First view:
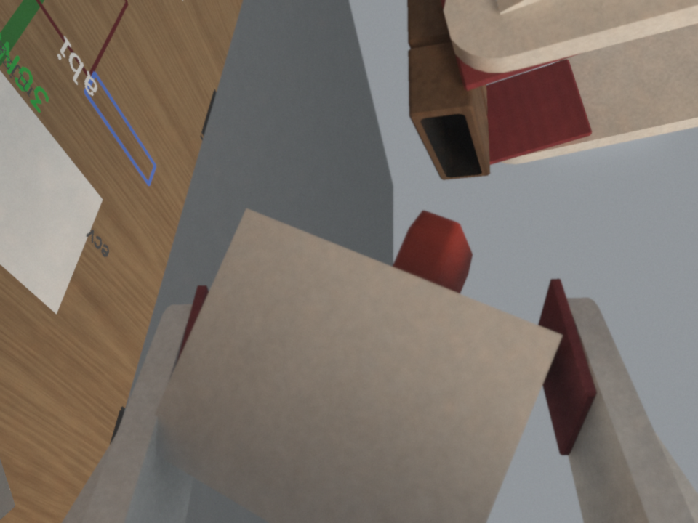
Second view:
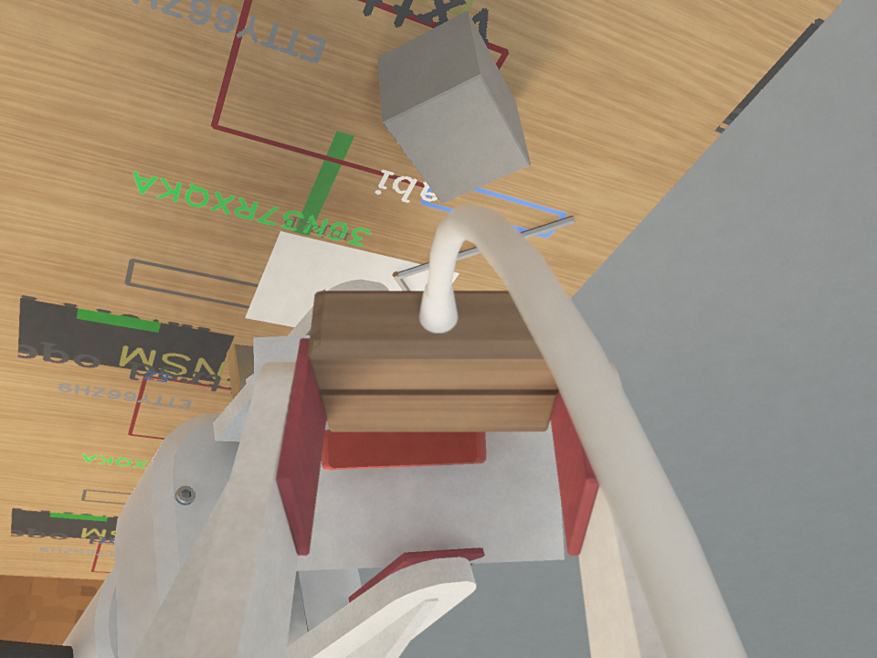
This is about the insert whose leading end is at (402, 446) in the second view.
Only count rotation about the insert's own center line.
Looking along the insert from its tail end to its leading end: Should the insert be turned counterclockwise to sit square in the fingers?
No

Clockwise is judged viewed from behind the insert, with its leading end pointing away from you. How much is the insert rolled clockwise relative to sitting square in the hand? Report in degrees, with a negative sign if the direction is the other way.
-14

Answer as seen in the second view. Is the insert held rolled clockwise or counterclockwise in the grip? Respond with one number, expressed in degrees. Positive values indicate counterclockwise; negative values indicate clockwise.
-14
